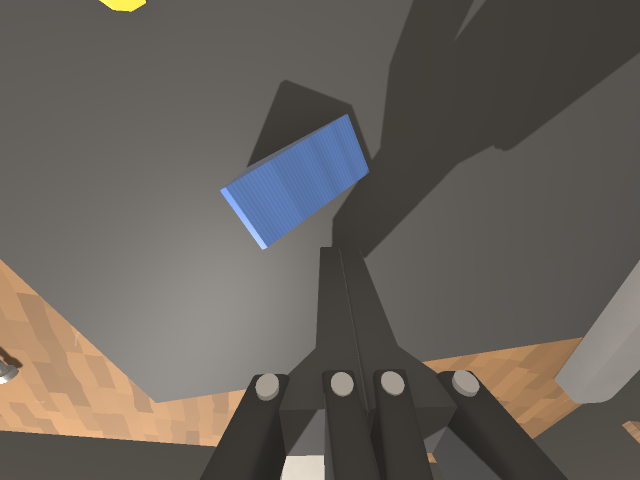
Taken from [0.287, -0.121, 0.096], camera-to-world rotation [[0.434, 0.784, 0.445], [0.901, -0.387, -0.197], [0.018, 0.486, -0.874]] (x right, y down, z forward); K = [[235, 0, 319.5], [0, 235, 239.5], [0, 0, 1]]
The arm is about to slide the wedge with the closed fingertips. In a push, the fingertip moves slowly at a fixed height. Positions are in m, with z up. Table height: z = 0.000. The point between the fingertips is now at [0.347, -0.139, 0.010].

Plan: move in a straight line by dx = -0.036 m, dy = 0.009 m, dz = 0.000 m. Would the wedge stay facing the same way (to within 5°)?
No.

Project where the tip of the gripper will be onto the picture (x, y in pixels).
[323, 187]

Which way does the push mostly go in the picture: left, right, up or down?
up
